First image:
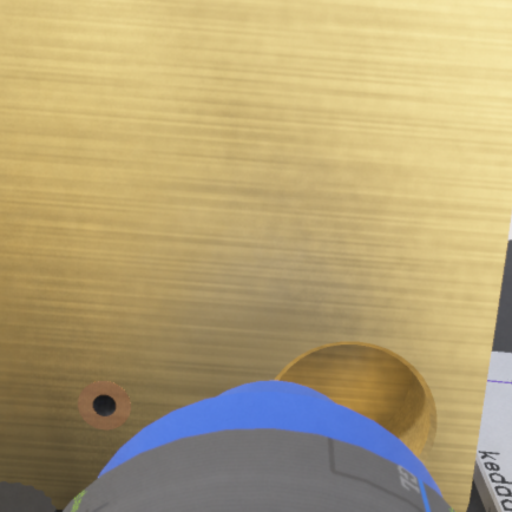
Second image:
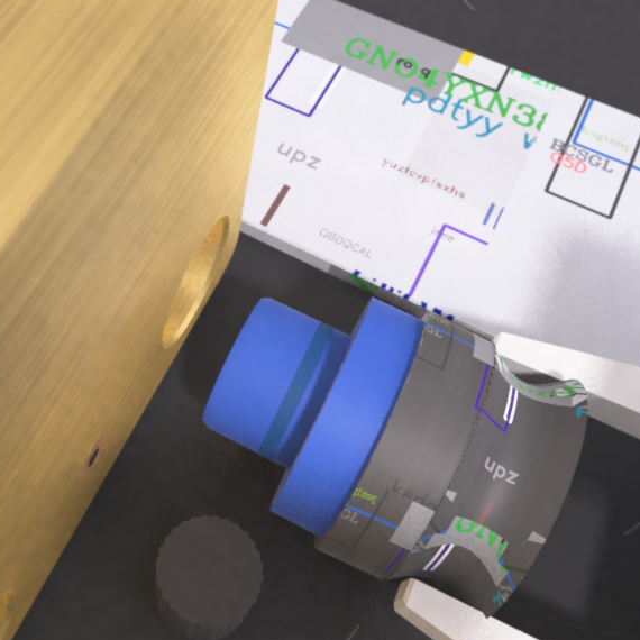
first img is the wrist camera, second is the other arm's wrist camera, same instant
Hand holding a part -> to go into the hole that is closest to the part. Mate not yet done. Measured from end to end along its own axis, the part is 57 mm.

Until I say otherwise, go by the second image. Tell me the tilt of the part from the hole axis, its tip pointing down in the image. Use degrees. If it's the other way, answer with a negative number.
0

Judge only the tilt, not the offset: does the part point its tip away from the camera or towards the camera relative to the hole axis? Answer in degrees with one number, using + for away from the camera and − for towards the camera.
-1

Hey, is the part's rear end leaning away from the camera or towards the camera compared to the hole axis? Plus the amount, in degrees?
Away, 1°

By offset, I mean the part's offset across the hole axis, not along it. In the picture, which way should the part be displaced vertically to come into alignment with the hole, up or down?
Up

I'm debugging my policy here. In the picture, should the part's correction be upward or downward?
Upward

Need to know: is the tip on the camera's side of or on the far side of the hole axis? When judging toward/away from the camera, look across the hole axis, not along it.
Camera's side

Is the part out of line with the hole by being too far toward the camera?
Yes
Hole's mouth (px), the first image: (348, 424)
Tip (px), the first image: (272, 462)
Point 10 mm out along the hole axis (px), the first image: (353, 460)
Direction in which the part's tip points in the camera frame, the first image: [0.00, -0.20, 0.98]
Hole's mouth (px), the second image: (196, 282)
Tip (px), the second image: (233, 359)
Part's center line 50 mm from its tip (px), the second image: (479, 481)
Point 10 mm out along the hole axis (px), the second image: (240, 303)
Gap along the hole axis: 14 mm
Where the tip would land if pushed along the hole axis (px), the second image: (168, 327)
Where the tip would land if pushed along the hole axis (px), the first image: (276, 410)

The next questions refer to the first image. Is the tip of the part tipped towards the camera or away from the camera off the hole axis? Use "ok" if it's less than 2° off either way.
ok
